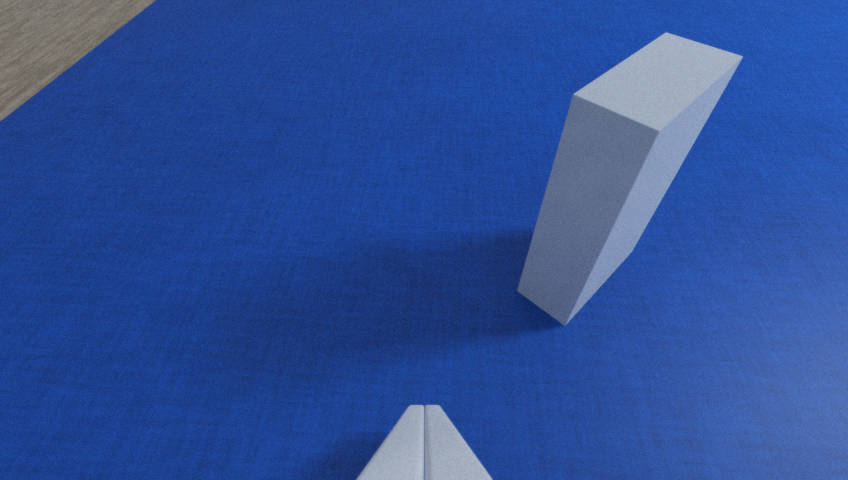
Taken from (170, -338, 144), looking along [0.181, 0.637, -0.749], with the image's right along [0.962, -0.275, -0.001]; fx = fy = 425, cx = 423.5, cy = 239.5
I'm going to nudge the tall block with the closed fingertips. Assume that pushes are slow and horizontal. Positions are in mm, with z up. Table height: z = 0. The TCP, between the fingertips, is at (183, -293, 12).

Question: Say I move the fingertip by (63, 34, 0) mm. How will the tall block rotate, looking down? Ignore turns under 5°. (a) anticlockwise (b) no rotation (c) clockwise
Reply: b

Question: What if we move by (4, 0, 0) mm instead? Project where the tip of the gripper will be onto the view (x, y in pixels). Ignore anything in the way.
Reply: (437, 408)
